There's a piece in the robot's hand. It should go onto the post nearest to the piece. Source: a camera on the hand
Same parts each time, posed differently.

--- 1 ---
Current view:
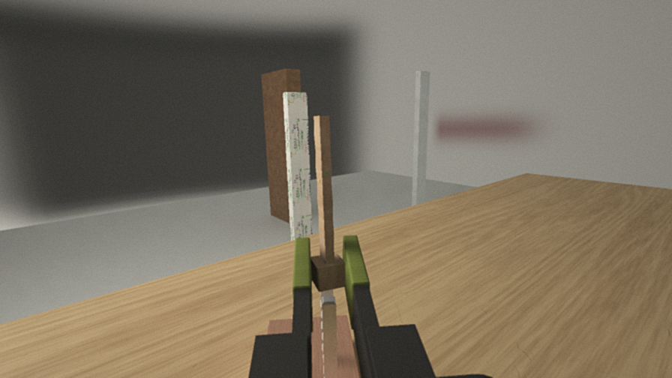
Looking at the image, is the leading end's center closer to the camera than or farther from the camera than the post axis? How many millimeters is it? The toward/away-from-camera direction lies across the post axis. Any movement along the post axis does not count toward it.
2 mm closer

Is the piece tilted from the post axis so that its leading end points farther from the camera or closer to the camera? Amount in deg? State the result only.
0.1 degrees farther

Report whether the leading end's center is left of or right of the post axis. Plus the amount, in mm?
0 mm

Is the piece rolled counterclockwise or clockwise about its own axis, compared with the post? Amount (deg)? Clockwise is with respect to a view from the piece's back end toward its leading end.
14.4 degrees counterclockwise

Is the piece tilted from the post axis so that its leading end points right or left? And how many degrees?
0.7 degrees right

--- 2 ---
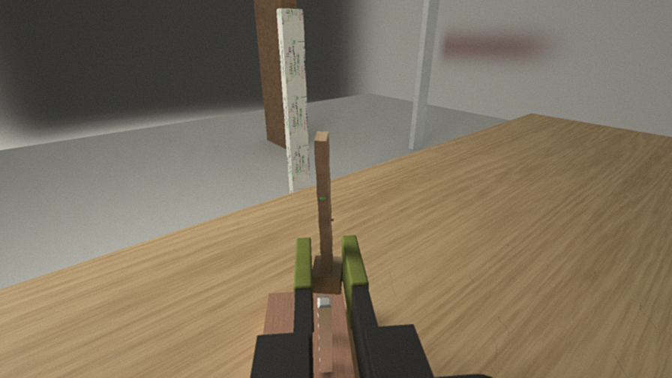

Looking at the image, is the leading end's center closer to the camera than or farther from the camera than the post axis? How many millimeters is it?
0 mm

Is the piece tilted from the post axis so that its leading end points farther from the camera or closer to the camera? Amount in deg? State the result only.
6.9 degrees farther

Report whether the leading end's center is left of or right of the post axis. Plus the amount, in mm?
2 mm right

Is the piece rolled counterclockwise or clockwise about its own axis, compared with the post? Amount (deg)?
10.0 degrees clockwise

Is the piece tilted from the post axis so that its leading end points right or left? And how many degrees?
1.3 degrees right

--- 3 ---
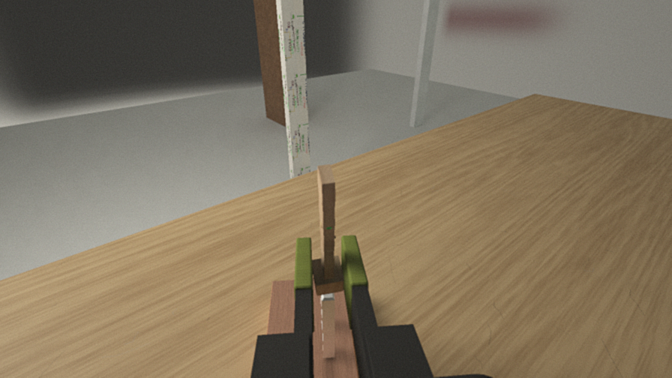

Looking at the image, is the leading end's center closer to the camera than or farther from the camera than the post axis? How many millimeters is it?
4 mm closer

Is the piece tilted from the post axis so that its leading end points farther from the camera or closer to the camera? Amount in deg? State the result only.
19.0 degrees farther

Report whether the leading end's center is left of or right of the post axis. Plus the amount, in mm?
0 mm

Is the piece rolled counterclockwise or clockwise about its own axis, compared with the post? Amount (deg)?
6.6 degrees counterclockwise

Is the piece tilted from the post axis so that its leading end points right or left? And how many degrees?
0.1 degrees left

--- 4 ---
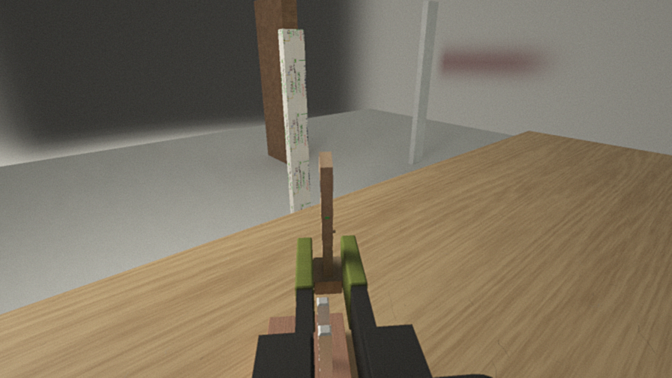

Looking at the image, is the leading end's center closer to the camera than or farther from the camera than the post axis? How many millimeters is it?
4 mm farther

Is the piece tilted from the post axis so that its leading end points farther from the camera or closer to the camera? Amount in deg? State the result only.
20.3 degrees farther

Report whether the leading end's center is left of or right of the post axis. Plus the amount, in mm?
2 mm right

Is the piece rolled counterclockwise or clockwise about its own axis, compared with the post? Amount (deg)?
0.9 degrees clockwise

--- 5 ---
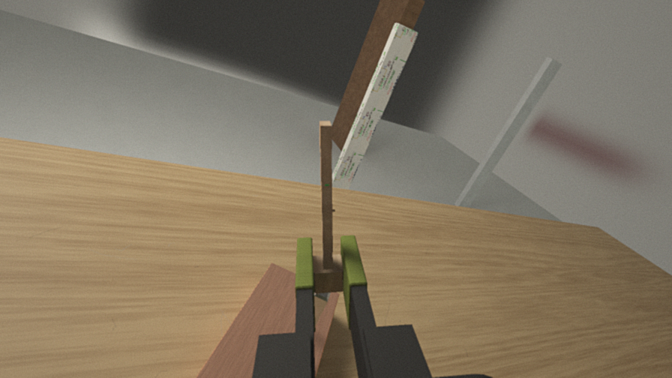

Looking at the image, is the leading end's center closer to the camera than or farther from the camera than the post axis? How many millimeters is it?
0 mm

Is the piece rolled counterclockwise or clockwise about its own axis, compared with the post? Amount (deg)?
16.8 degrees counterclockwise

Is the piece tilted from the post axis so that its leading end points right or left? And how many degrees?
21.2 degrees right

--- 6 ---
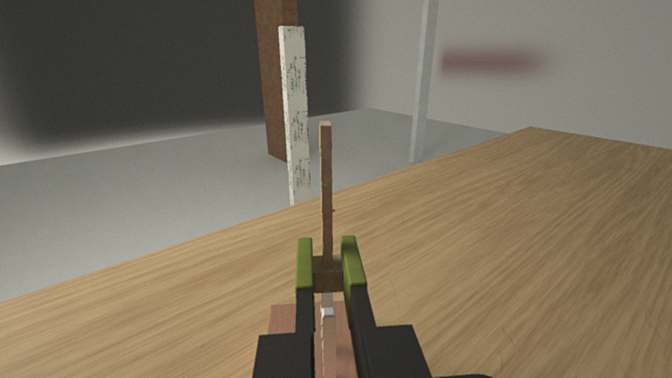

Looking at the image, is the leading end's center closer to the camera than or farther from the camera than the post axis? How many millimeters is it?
0 mm

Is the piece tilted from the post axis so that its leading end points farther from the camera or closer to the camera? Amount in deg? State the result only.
0.0 degrees

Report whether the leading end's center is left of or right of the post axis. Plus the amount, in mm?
0 mm

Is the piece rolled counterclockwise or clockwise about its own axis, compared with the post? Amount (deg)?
0.0 degrees

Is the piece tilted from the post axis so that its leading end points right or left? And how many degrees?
0.0 degrees

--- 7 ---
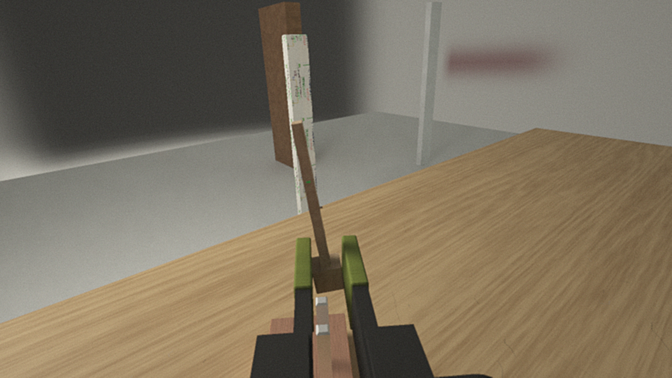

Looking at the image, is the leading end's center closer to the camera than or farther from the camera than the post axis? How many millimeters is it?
0 mm

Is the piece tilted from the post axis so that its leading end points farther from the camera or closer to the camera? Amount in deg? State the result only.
3.4 degrees closer

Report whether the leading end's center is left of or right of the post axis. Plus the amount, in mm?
5 mm right

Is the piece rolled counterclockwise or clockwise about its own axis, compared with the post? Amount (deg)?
0.8 degrees counterclockwise

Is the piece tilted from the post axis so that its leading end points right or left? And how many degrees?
7.2 degrees right

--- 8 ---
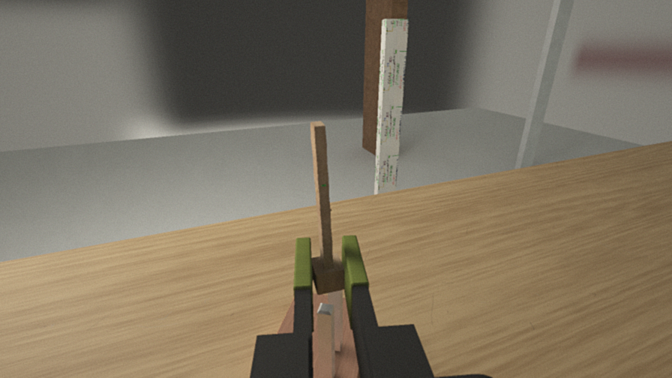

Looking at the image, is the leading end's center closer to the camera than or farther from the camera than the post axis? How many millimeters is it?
4 mm farther

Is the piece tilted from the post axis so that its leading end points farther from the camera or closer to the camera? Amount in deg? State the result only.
0.4 degrees closer

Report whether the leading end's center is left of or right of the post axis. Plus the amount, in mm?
2 mm right

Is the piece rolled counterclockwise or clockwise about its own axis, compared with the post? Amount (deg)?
27.1 degrees counterclockwise

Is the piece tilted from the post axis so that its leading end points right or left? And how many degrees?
2.1 degrees right
